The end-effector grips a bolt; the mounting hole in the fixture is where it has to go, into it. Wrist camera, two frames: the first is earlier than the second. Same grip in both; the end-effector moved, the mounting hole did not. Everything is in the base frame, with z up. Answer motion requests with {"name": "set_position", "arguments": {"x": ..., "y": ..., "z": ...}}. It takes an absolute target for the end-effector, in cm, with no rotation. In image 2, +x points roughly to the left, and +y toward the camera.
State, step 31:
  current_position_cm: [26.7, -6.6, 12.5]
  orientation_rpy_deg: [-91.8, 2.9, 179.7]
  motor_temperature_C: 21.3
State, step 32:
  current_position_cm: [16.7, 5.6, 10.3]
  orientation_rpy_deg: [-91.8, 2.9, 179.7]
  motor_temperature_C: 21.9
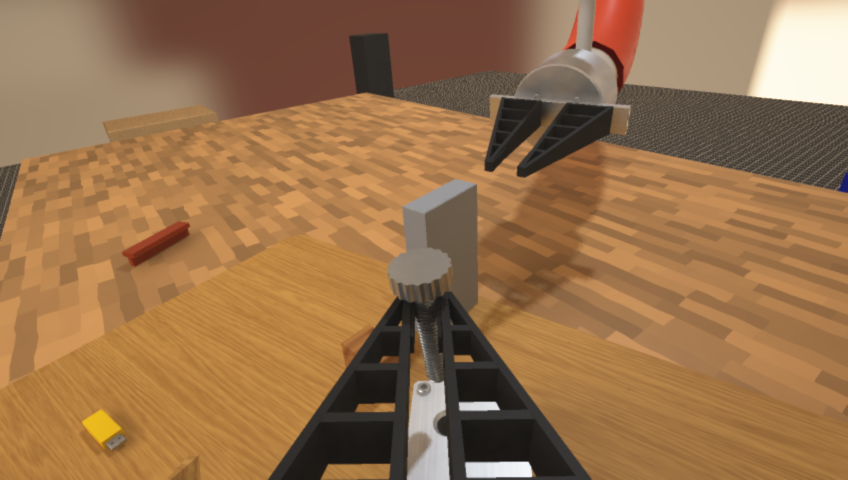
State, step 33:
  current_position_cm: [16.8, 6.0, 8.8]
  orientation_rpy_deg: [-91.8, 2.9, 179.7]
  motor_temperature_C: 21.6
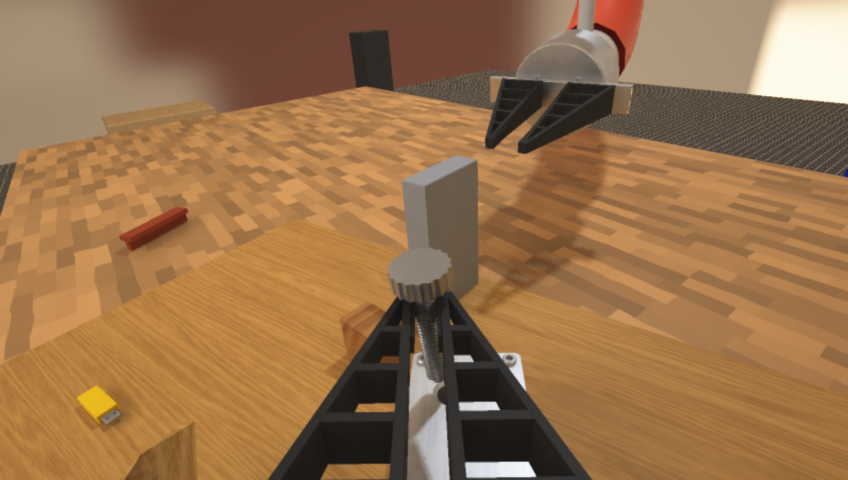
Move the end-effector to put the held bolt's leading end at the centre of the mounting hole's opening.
{"name": "set_position", "arguments": {"x": 16.3, "y": 6.1, "z": 7.8}}
